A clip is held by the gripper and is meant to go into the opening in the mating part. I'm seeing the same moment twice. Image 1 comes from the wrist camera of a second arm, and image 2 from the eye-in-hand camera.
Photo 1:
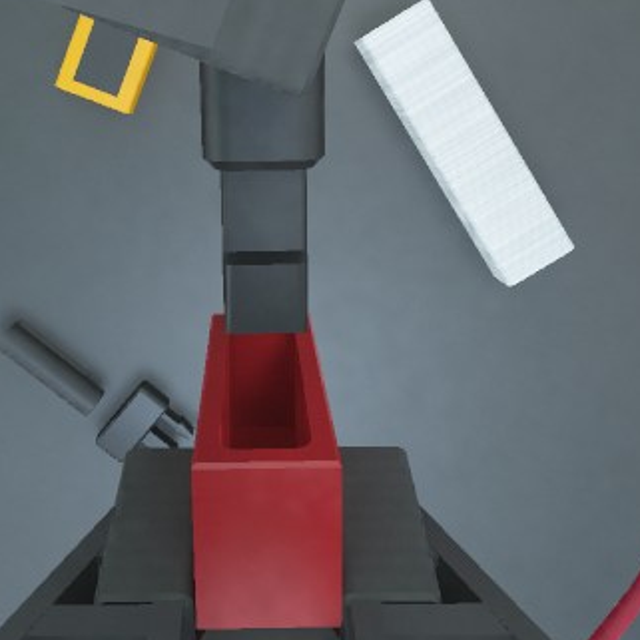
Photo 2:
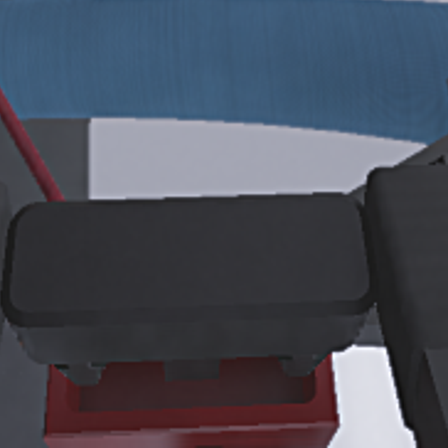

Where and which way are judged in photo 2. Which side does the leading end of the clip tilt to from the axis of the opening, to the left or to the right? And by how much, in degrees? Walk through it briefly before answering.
Leading end at [191, 342]
30 mm back along its center line: [190, 258]
If it were straight, that would be at [189, 257]
The difference has a component of 1.0 px to the right
At about 10.82 px/mm, that's 1.0 / 10.82 = 0.1 mm
Its rear end leans asin(0.1 / 30) = 0° that way
=> 0°
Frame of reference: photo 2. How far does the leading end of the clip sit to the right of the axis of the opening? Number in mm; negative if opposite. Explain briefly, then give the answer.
Leading end at [191, 342], opening at [191, 366]
Gap along the axis ≈ 10.7 mm
Pushed straight in, it lands at [191, 364]
Its miss has a component of 0.6 px to the right
Scale that way ≈ 7.94 px/mm
Offset = 0.6 / 7.94 = 0.1 mm
=> +0.1
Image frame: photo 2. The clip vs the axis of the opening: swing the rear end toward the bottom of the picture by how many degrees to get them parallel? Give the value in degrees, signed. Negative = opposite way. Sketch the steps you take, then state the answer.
Leading end at [191, 342]
30 mm back along its center line: [190, 258]
If it were straight, that would be at [189, 257]
The difference has a component of 0.7 px toward the bottom of the picture
At about 11.48 px/mm, that's 0.7 / 11.48 = 0.1 mm
Its rear end leans asin(0.1 / 30) = 0° that way
=> 0
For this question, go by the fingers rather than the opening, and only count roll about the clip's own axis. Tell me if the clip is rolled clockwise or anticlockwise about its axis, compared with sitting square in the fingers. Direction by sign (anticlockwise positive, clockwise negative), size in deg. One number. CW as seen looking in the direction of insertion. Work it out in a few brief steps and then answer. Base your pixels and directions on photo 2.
Across its leading end, its midline runs from [75, 346] to [306, 337]
Square in the fingers, that would run from [75, 346] to [306, 337]
So it's rolled about 0°
=> 0
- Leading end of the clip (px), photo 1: [263, 283]
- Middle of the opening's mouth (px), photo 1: [263, 371]
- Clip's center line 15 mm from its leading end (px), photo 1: [261, 152]
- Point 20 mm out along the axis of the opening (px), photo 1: [260, 203]
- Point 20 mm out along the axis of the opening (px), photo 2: [189, 322]
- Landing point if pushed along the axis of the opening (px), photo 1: [264, 372]
